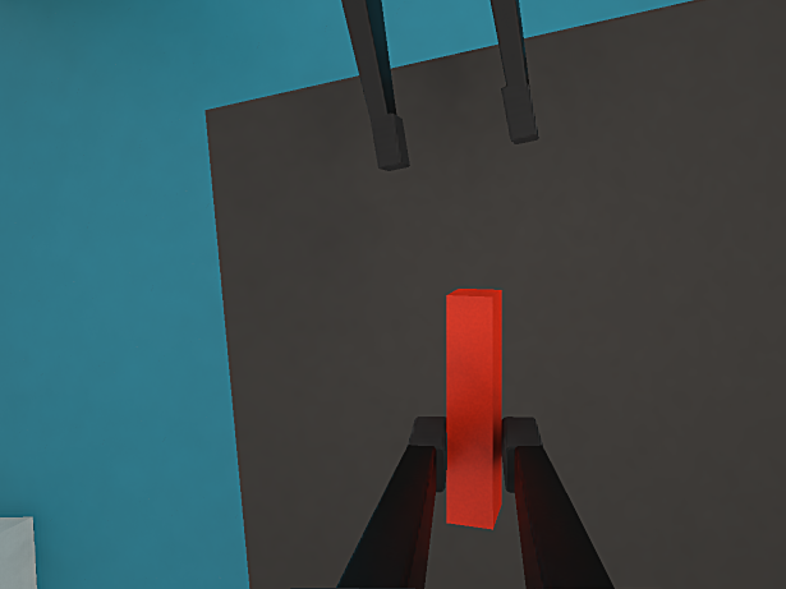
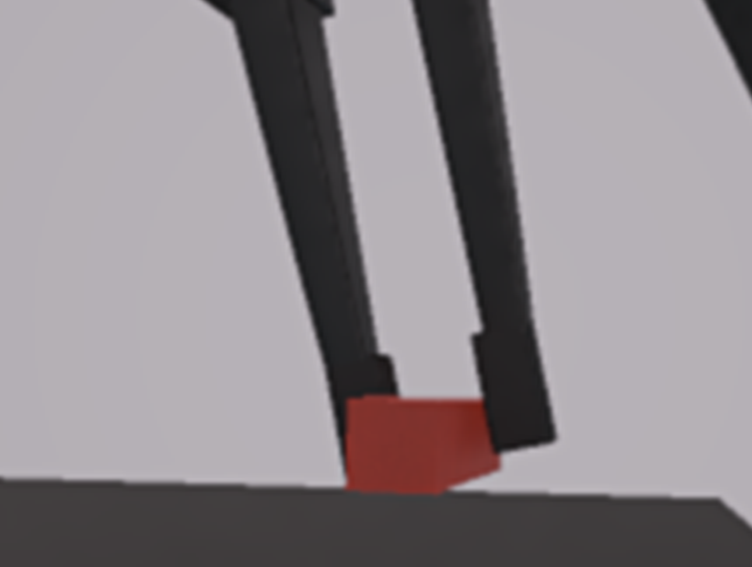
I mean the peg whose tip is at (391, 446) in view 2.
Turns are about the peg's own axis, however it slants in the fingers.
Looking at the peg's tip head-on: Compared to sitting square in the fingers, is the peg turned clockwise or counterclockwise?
clockwise
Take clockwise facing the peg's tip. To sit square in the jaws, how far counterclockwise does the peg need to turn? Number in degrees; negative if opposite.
13.2
